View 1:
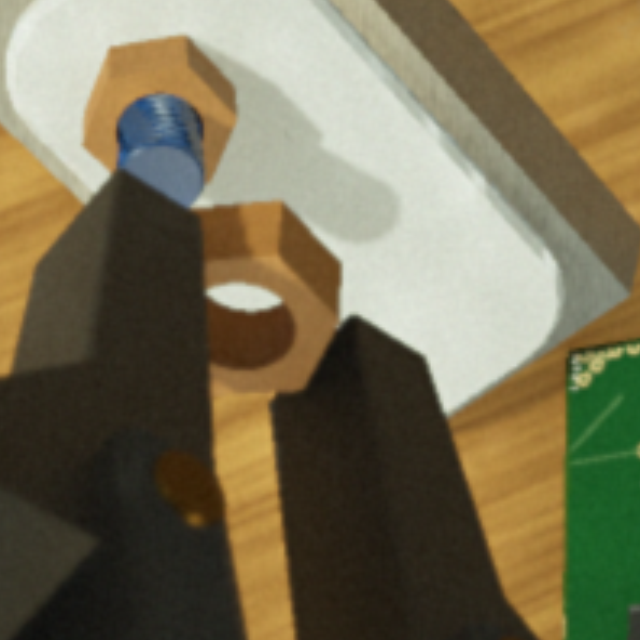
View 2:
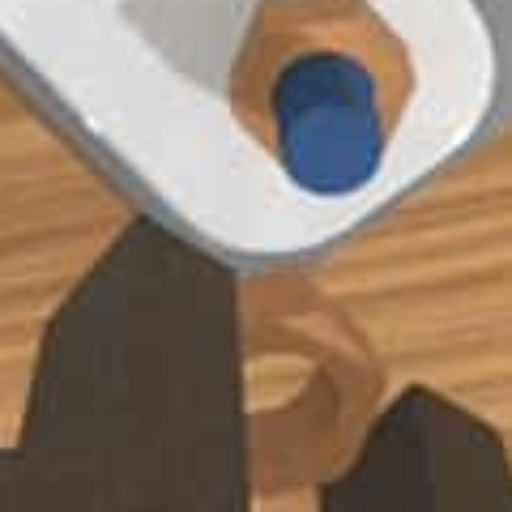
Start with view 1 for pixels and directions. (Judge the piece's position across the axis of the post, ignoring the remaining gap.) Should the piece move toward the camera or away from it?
away
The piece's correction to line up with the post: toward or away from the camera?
Away
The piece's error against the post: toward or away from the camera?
Toward
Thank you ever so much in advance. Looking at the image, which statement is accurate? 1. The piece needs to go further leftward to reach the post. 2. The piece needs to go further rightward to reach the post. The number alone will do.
1
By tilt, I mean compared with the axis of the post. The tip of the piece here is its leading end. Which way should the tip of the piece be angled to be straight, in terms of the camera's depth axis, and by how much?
Away from the camera, 5°
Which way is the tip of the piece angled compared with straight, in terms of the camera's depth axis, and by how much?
Toward the camera, 5°
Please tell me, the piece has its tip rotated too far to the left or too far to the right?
Too far to the right.
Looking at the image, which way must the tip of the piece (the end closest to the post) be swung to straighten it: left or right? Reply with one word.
left
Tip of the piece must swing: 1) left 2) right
1
